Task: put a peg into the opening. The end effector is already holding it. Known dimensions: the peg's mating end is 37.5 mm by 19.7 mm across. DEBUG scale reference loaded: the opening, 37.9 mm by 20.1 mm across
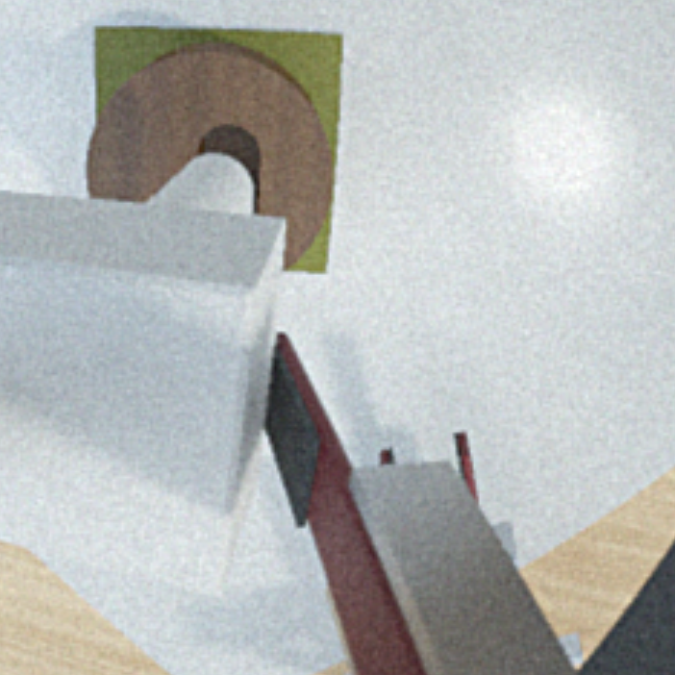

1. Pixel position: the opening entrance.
(228, 183)
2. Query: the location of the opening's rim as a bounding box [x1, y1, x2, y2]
[196, 124, 260, 239]
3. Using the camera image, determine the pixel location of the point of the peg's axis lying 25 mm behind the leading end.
(191, 255)
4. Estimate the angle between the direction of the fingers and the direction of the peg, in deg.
21°
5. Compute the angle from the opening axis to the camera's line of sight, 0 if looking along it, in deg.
15°
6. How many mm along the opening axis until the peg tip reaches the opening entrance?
Hard to tell at this size: roughly 22 to 47 mm. A closer look would settle it.
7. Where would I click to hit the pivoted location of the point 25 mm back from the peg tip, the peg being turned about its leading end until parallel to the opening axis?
(206, 256)
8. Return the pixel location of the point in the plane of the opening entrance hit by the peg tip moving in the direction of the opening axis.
(223, 181)
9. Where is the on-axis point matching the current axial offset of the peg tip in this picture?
(220, 226)
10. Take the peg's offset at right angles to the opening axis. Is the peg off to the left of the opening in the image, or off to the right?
It's off to the left.
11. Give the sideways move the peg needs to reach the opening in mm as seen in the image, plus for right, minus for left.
+2 mm
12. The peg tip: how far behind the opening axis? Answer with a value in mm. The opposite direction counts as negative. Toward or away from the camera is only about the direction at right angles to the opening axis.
0
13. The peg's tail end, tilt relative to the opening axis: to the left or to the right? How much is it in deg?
left, 8°
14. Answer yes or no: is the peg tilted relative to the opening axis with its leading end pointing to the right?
yes
